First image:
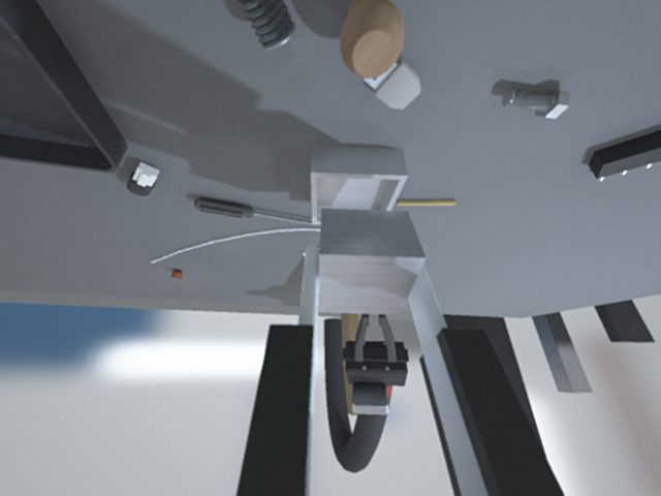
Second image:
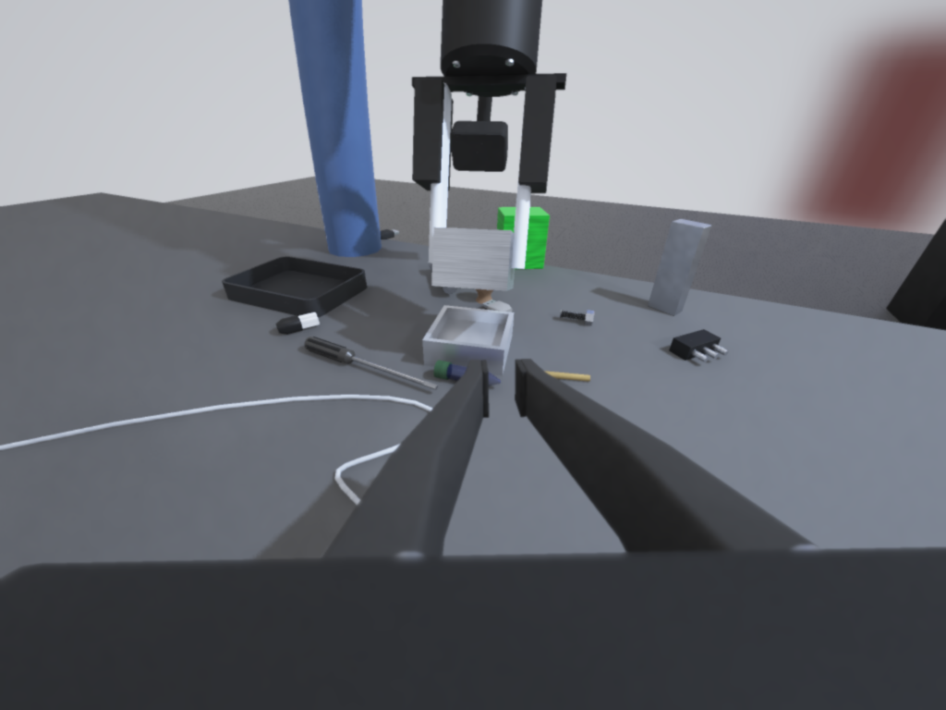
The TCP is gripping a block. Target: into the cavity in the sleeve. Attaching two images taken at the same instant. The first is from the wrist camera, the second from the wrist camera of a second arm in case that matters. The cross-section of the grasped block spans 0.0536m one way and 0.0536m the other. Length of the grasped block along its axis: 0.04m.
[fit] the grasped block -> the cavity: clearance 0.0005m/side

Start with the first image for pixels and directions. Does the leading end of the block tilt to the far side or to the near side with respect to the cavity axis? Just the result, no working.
Far side
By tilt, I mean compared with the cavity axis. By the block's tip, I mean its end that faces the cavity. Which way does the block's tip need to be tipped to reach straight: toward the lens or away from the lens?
Toward the lens, by 20°.
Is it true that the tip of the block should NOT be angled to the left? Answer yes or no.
yes
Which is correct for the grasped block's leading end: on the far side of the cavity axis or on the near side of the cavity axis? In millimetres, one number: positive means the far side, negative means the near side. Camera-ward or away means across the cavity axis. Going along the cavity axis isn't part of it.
-0.7
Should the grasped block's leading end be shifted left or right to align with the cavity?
Left
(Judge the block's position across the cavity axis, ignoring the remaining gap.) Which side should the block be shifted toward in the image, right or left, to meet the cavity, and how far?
Left, 2.7 mm
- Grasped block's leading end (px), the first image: (359, 241)
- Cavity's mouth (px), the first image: (353, 203)
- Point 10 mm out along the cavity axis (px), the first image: (353, 214)
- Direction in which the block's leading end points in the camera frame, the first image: [0.00, -0.69, 0.72]
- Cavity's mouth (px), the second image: (471, 325)
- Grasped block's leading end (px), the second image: (475, 287)
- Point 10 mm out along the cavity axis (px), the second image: (471, 314)
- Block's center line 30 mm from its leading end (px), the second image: (477, 246)
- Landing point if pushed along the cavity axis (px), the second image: (474, 325)
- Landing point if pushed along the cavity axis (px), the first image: (356, 202)
